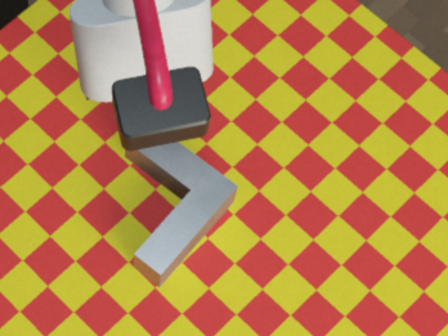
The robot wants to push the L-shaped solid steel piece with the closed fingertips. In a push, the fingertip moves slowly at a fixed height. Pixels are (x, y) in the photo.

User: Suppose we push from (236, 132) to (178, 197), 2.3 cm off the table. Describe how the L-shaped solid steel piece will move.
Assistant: It slides along with almost no turn.
